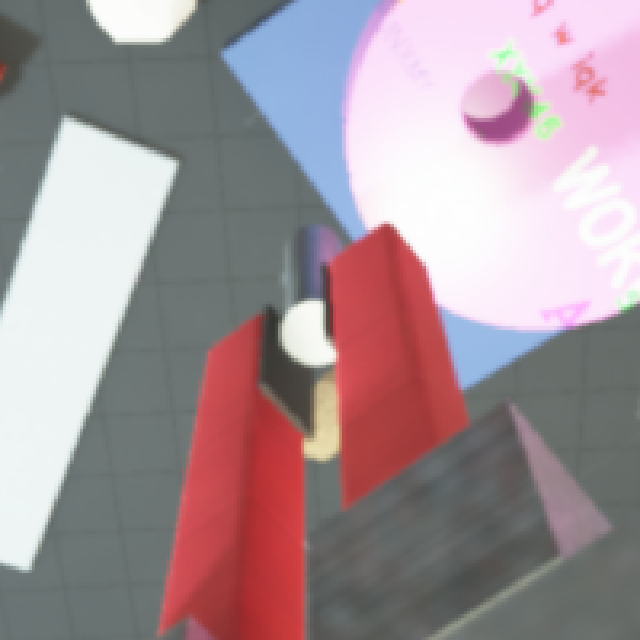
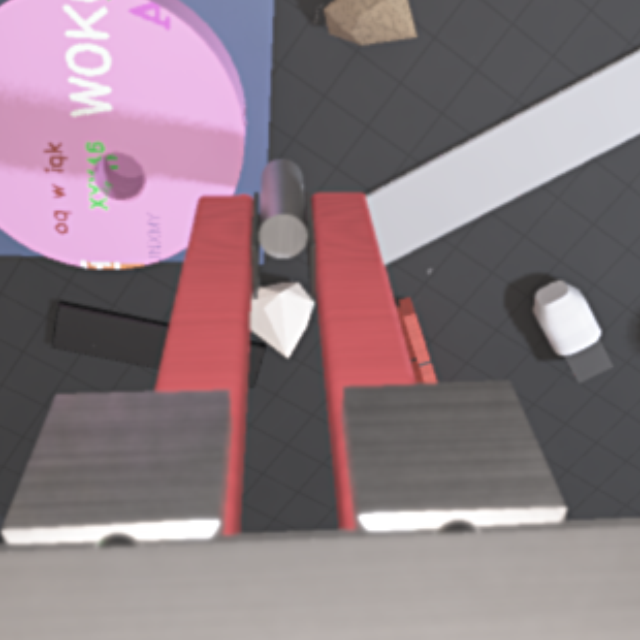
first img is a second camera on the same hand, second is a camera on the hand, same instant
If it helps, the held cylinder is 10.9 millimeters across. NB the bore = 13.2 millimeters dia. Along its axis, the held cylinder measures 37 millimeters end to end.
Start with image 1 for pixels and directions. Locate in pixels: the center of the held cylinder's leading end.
(314, 252)
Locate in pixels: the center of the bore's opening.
(499, 107)
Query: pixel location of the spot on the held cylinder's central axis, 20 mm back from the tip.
(314, 292)
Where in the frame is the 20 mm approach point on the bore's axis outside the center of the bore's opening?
(517, 135)
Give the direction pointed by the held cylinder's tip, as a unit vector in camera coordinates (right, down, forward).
[-0.06, -0.45, 0.89]
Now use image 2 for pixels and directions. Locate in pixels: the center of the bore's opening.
(118, 178)
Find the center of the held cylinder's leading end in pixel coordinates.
(281, 178)
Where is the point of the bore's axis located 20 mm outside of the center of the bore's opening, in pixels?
(104, 207)
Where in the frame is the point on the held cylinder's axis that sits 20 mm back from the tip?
(282, 207)
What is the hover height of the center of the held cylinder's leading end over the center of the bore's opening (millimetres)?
2.7
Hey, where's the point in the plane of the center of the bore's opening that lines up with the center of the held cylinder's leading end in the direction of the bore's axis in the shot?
(281, 174)
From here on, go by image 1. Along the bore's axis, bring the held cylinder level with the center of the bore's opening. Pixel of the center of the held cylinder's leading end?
(313, 247)
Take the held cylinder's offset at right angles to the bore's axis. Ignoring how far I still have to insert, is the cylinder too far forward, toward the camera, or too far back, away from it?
It's too far back.
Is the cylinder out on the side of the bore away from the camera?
Yes
